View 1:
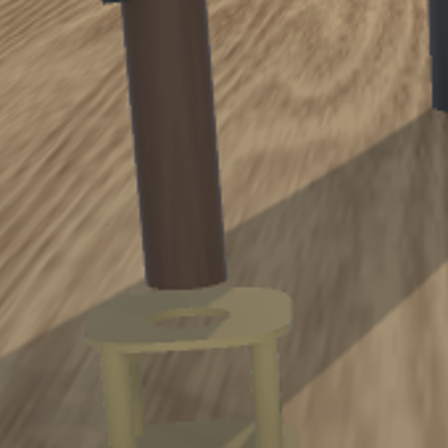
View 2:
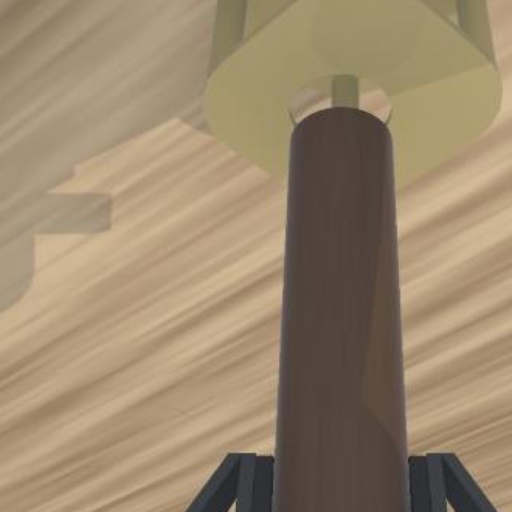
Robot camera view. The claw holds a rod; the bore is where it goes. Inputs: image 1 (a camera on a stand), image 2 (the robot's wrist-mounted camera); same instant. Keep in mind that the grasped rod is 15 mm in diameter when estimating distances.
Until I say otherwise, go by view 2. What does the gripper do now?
It's lined up and straight, so push it straight in.
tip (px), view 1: (186, 280)
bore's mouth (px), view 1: (189, 317)
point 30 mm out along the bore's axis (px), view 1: (175, 152)
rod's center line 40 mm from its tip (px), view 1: (168, 54)
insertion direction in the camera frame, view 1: [0.06, 0.92, 0.39]
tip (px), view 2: (341, 144)
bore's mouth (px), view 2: (340, 112)
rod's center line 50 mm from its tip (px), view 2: (341, 459)
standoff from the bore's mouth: 0.68 cm
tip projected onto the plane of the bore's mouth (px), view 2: (341, 112)
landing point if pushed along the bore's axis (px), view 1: (189, 317)
